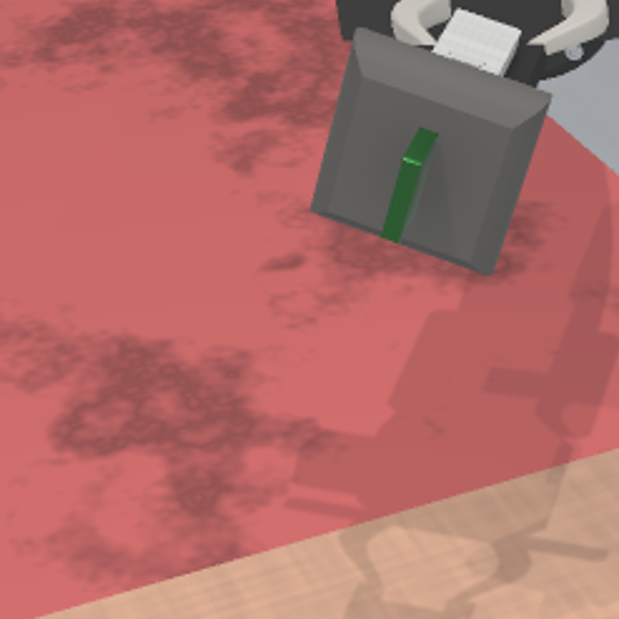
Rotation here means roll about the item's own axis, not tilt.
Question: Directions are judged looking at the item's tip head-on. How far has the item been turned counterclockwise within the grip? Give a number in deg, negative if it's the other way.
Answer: -21

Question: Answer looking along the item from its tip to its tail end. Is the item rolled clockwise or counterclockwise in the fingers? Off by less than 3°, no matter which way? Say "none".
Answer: clockwise

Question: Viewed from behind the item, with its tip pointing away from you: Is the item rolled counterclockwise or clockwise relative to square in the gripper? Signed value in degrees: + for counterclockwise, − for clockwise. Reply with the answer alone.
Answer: 21
